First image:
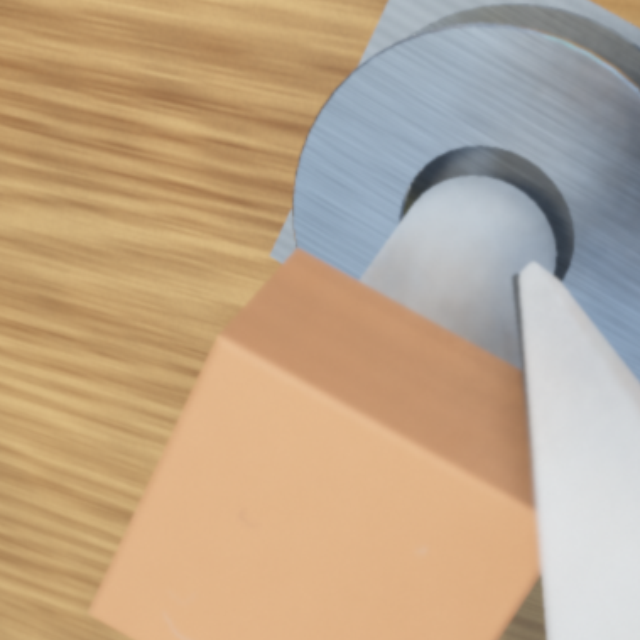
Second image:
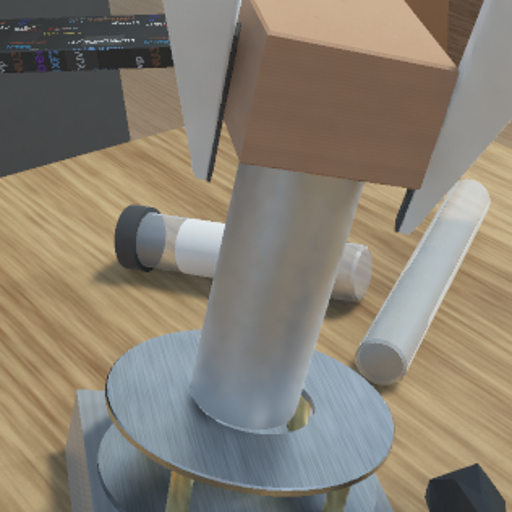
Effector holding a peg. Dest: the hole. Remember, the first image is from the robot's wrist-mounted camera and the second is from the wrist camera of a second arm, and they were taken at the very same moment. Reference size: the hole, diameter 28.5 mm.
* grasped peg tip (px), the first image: (477, 251)
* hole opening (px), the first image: (485, 233)
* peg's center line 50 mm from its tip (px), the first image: (403, 397)
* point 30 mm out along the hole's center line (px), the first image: (427, 304)
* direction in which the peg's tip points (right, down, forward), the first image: [0.22, -0.30, 0.93]
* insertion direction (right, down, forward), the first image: [0.30, -0.29, 0.91]
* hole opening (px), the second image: (254, 399)
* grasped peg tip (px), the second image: (243, 395)
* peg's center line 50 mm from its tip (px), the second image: (295, 197)
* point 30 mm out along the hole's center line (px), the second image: (277, 281)
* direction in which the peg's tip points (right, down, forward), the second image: [-0.27, 0.74, 0.61]
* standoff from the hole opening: 0.1 cm
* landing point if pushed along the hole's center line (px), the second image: (242, 399)
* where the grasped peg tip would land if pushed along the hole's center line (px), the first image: (479, 248)

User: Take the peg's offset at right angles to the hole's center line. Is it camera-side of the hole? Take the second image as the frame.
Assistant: Yes.

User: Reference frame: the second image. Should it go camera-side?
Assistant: No.

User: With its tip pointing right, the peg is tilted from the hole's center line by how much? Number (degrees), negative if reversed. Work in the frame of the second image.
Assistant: -3

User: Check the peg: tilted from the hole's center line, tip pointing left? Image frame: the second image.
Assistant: yes

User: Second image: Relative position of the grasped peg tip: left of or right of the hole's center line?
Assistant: left

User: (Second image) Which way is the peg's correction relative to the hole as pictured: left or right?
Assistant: Right

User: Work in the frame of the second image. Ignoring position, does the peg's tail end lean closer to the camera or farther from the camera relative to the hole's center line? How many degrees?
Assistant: closer, 4 degrees
